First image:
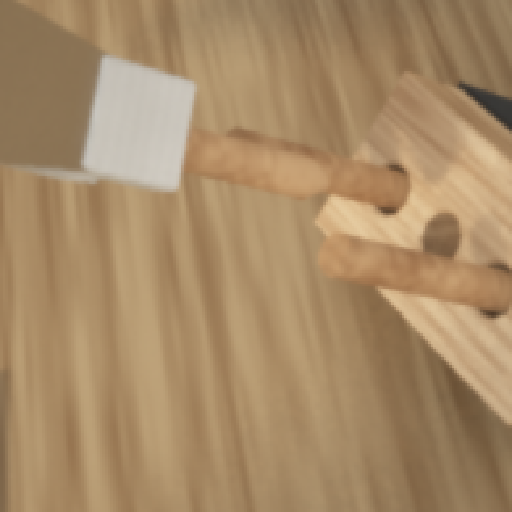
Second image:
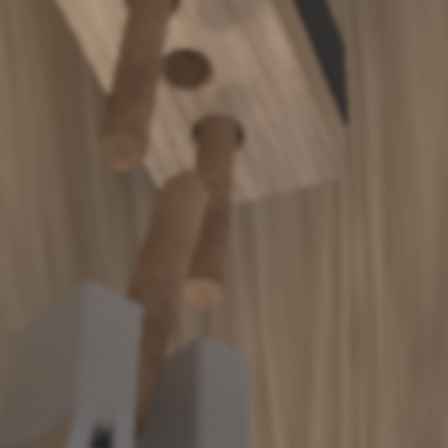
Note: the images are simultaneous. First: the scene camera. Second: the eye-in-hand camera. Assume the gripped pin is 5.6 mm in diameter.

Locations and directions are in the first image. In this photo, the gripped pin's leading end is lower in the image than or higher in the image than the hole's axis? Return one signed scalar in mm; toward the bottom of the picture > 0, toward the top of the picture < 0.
-3.4

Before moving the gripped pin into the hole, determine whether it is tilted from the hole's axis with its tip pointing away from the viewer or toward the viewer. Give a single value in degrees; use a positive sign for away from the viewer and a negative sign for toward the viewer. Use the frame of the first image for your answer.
-7

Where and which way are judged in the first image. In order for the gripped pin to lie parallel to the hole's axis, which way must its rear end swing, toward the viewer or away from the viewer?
toward
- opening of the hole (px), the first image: (439, 237)
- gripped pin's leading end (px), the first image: (324, 182)
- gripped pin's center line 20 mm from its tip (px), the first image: (200, 152)
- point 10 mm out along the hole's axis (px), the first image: (391, 225)
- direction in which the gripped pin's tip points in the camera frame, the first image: [0.78, 0.23, 0.59]
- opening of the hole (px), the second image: (185, 71)
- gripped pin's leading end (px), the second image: (188, 176)
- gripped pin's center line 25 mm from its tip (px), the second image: (146, 320)
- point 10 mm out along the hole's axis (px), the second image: (179, 116)
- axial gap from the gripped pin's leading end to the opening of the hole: 24.3 mm
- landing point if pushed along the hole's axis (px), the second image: (202, 57)
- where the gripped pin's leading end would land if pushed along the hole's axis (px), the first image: (444, 214)
